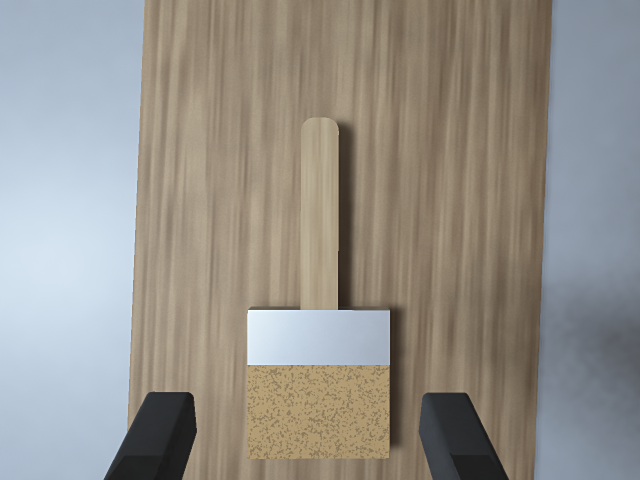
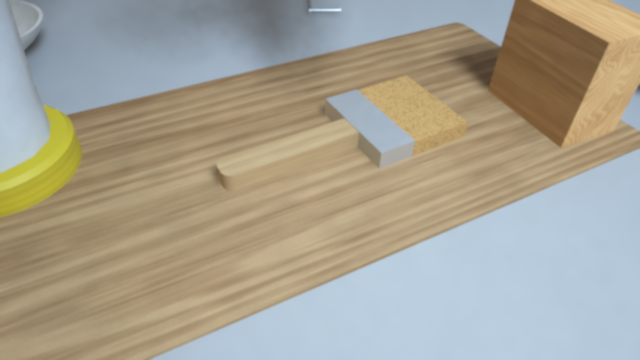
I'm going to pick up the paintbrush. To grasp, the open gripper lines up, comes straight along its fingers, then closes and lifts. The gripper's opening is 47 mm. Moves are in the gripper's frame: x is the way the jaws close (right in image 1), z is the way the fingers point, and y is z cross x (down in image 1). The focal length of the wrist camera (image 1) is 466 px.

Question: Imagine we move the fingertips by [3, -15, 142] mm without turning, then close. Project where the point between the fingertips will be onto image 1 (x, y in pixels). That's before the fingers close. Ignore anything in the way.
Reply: [316, 186]

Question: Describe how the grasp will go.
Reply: It's held firmly, and lifts cleanly.

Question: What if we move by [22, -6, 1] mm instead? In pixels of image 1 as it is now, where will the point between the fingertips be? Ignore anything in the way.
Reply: [415, 387]

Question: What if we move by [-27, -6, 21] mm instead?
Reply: [200, 334]

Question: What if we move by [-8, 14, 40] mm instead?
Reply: [281, 358]

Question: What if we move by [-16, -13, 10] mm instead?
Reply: [234, 335]

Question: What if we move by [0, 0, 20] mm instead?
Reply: [309, 360]

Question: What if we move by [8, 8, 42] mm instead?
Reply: [334, 338]
